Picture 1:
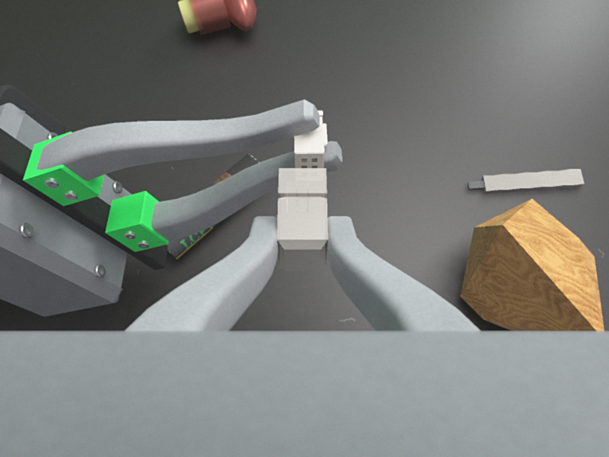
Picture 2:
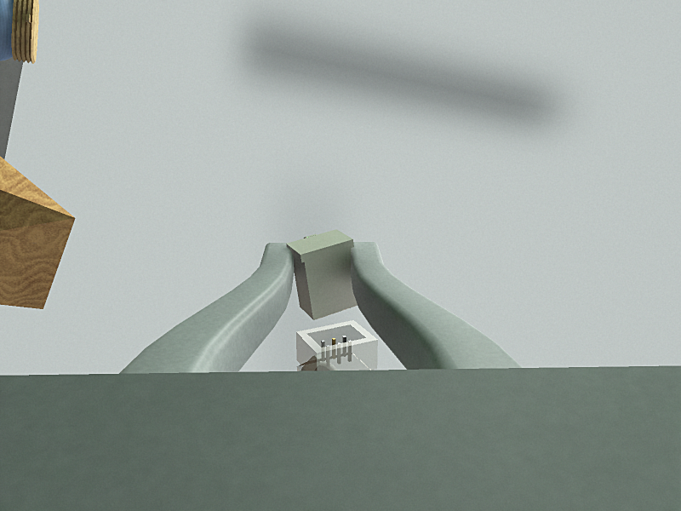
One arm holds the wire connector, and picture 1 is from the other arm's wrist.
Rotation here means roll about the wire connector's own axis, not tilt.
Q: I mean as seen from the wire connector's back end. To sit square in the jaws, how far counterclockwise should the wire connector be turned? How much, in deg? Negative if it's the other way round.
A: -24
